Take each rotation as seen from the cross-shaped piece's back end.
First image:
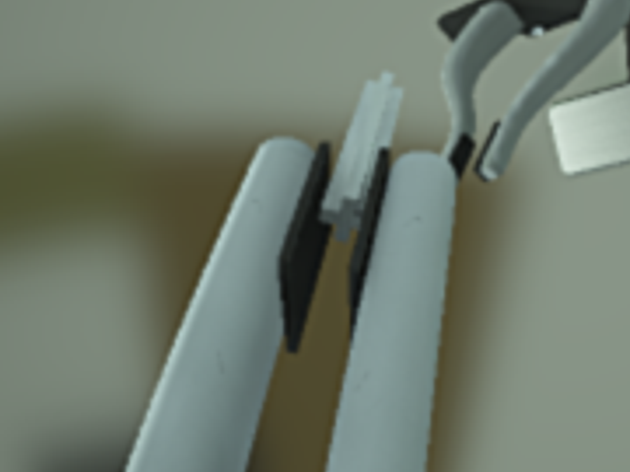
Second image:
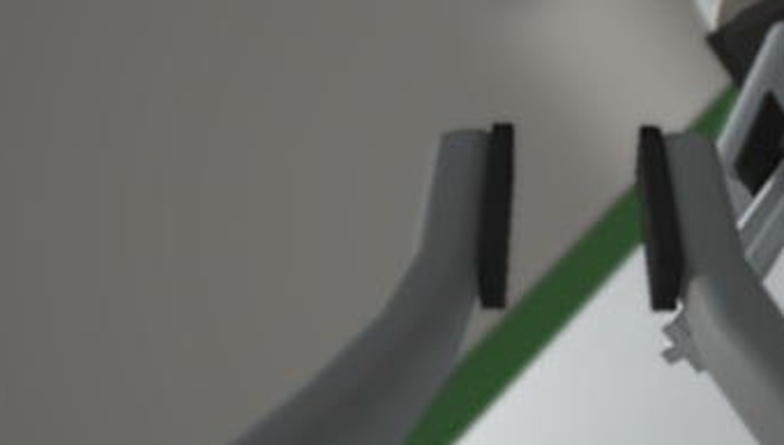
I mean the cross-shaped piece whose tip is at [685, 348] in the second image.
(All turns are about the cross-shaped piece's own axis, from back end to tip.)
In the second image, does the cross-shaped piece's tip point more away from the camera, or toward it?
toward
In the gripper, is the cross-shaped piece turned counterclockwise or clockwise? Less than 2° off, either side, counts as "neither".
clockwise
